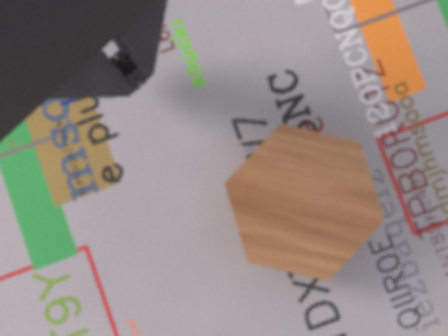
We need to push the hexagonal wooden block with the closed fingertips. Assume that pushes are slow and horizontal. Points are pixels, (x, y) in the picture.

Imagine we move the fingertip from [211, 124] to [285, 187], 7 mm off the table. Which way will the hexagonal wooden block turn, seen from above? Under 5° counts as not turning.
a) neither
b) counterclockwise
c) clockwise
a
